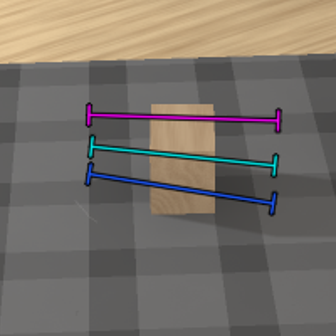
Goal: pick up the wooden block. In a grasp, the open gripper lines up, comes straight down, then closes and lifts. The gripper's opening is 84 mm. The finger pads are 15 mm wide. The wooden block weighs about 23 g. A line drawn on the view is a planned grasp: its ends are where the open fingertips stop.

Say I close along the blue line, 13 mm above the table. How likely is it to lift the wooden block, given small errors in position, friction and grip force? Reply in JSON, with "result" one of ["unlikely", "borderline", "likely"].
{"result": "likely"}
